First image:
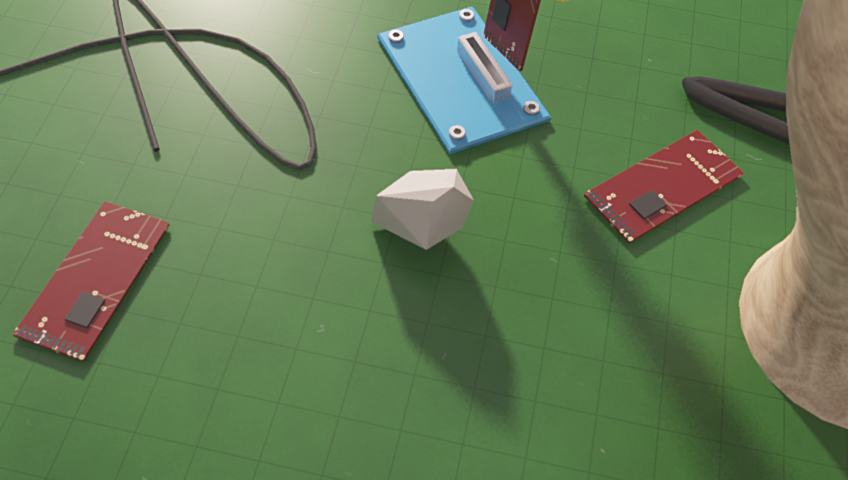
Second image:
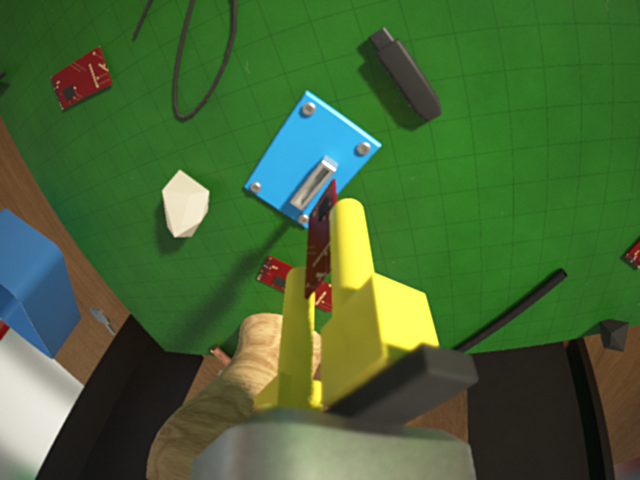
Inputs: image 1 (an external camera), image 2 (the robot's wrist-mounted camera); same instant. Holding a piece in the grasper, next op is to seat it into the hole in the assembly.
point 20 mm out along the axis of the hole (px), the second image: (301, 210)
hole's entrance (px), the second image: (311, 187)
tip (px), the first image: (502, 53)
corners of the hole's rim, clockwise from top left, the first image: (465, 38), (473, 36), (505, 82), (497, 85)
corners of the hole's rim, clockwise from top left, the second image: (323, 166), (329, 171), (300, 206), (295, 202)

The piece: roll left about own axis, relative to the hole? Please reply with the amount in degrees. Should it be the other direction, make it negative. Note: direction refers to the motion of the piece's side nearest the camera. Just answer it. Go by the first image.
-5

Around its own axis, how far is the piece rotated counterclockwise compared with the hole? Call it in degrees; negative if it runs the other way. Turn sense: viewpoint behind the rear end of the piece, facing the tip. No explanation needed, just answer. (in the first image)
+5
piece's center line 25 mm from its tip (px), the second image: (321, 229)
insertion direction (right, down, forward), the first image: [-0.05, 0.56, 0.82]
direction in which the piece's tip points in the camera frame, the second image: [0.00, -0.63, 0.78]
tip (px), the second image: (321, 197)
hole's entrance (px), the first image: (485, 60)
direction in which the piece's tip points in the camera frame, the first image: [-0.14, 0.69, 0.71]
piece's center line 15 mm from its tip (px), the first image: (510, 18)

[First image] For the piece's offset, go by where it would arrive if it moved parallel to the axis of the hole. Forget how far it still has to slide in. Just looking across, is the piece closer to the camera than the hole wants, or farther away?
farther away
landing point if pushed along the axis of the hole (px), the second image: (322, 196)
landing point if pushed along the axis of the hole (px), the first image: (501, 56)
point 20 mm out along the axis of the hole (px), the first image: (490, 19)

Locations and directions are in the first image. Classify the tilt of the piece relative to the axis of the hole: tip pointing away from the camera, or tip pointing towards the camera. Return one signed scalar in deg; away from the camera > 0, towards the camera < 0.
-11

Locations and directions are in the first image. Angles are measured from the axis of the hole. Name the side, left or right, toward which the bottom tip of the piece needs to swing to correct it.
right

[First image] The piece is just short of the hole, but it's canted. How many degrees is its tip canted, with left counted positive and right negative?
+4°

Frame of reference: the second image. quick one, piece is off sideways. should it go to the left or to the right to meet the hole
to the left

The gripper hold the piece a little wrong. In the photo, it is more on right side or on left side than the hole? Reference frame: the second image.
Right side
